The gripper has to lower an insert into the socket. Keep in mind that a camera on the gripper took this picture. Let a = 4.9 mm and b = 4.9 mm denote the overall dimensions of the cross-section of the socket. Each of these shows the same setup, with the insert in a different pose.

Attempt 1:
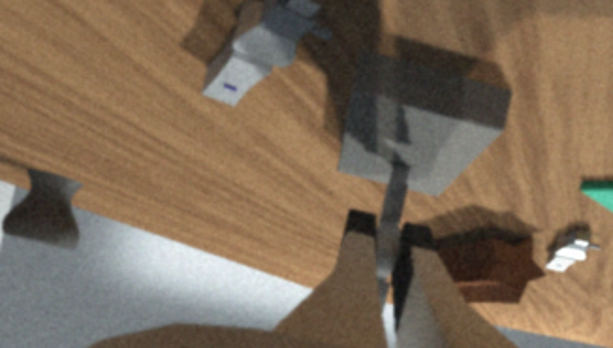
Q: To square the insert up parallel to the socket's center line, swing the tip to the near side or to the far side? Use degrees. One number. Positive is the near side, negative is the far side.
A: 0.0
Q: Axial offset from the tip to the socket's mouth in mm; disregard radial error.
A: 0 mm

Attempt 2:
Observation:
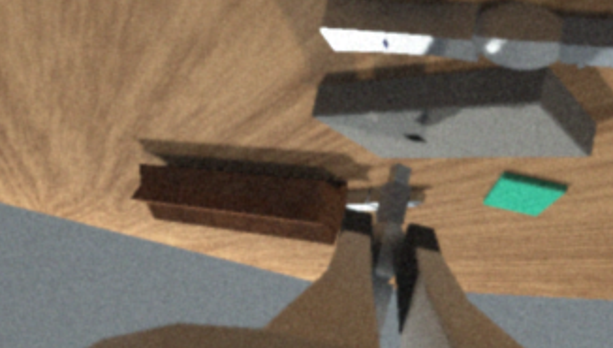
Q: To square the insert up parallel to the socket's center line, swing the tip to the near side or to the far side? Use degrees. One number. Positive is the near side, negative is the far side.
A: 0.0
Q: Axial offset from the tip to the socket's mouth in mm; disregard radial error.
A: 10 mm

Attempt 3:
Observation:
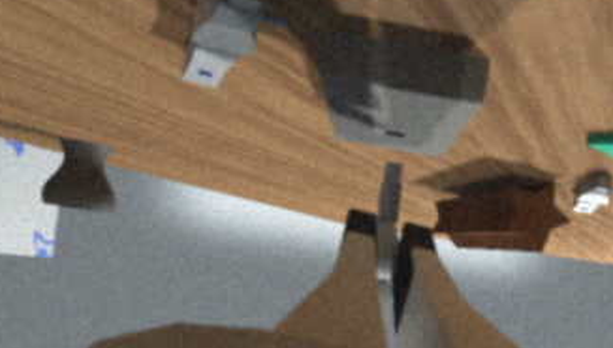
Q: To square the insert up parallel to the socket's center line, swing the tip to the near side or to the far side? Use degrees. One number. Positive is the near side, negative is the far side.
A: -0.4
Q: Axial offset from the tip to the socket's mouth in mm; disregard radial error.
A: 8 mm

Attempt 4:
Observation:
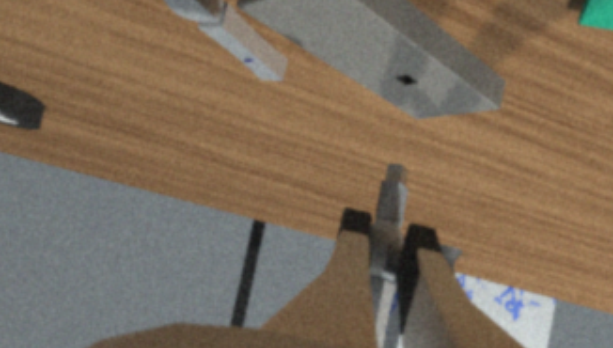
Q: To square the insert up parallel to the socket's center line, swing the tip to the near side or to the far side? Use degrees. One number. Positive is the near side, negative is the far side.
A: 1.3
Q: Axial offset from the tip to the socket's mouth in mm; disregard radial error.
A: 26 mm

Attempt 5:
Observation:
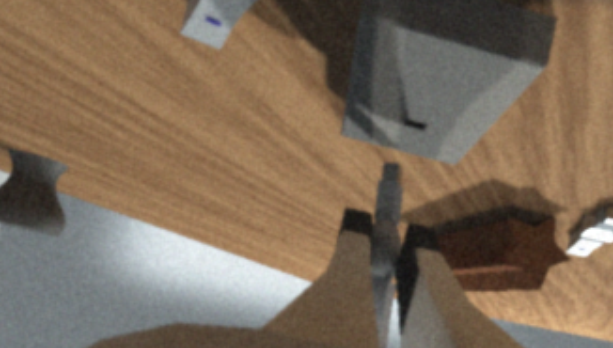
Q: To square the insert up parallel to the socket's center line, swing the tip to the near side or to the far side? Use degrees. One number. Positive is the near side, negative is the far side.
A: -0.4
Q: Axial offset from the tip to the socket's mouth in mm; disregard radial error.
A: 4 mm

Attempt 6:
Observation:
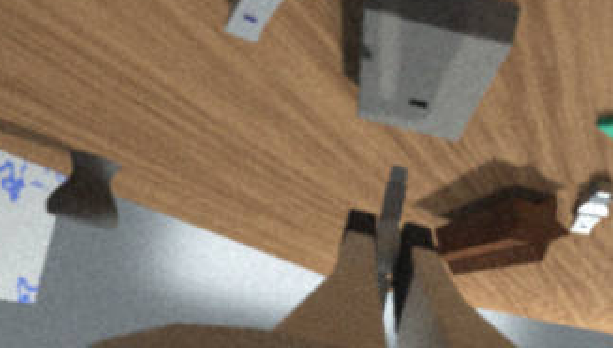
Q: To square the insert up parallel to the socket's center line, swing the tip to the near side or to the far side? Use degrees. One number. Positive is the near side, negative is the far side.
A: 7.9
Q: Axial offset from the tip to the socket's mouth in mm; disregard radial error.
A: 20 mm

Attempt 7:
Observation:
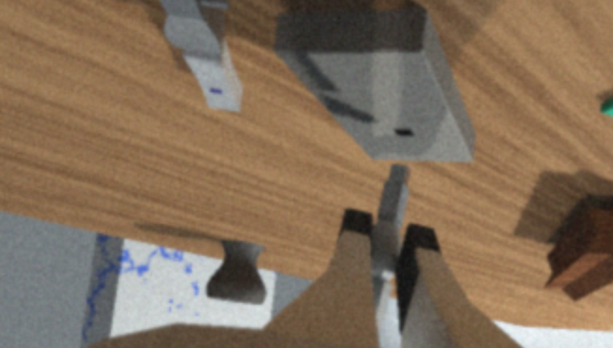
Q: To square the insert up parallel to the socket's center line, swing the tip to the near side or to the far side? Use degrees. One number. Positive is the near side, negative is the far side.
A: -1.4
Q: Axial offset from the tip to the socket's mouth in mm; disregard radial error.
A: 10 mm

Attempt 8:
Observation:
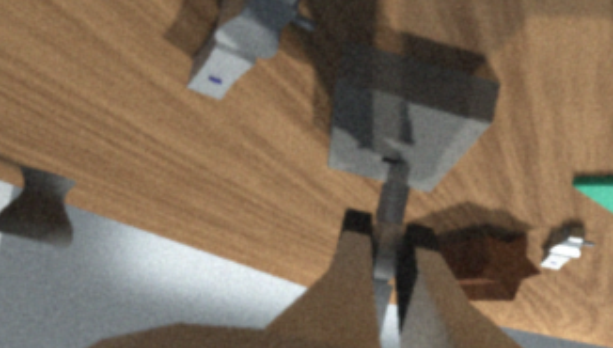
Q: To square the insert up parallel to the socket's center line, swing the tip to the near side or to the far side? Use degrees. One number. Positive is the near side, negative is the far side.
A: -5.1
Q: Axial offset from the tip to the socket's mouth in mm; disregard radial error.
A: 0 mm
